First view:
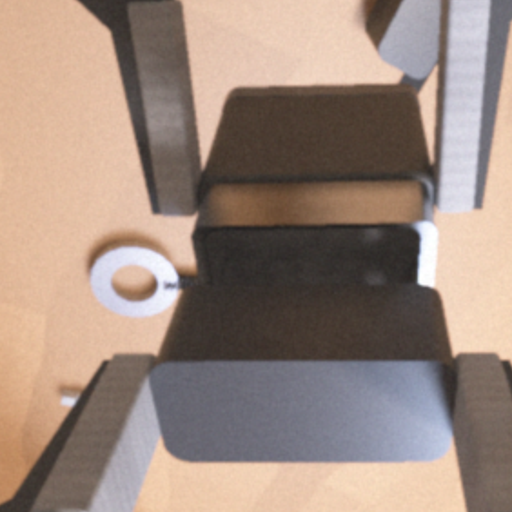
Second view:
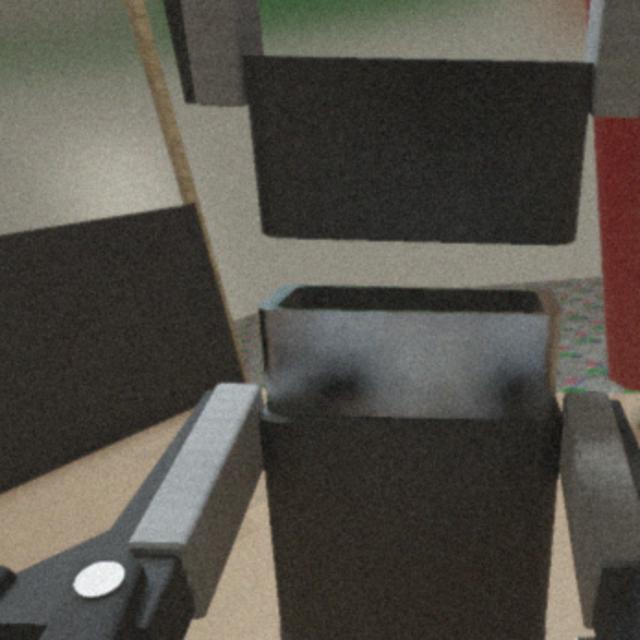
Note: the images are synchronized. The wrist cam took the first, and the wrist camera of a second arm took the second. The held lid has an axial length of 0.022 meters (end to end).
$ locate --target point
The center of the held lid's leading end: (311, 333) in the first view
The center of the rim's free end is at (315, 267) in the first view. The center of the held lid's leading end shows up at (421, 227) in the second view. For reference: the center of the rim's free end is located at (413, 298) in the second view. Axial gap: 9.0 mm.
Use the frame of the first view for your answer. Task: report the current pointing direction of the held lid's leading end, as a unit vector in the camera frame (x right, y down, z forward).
[0.01, -0.64, 0.77]
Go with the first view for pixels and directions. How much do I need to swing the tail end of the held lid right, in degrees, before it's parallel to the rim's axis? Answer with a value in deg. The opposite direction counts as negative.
+1
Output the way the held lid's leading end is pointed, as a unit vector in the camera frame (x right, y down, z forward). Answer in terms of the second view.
[-0.02, 0.88, 0.48]
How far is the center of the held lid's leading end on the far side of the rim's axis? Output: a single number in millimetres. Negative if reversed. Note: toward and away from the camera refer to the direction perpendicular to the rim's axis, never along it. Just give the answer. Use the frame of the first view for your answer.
+7.7
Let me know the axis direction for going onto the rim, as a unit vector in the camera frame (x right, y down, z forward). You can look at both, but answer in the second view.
[-0.01, 0.91, 0.41]
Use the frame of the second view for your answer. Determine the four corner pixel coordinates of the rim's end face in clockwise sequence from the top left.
(253, 309), (283, 284), (551, 289), (564, 315)
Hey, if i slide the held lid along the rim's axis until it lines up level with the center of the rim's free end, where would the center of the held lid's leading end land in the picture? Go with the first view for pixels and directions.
(312, 303)
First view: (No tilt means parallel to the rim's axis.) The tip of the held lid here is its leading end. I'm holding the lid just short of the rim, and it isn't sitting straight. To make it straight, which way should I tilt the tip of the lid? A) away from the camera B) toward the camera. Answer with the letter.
B
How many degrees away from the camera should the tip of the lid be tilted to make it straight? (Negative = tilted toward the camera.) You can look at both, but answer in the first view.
-5°
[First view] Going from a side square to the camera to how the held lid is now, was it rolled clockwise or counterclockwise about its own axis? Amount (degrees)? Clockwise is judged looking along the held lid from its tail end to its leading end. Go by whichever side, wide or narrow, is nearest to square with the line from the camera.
Counterclockwise, 6°
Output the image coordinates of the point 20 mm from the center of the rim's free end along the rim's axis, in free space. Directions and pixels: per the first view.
(311, 337)
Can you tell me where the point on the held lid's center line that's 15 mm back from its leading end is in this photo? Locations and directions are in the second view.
(421, 117)
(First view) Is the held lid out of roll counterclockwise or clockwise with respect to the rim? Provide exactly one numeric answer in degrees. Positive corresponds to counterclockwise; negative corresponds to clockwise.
0
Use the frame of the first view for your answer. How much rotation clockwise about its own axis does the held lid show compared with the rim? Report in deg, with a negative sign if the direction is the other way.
0
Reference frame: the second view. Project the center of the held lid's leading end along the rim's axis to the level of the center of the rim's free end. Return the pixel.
(421, 287)
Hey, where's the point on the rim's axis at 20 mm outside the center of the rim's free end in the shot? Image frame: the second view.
(412, 149)
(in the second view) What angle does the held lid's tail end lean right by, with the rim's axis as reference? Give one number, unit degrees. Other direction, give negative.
0
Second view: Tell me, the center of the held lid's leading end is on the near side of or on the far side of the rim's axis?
Far side
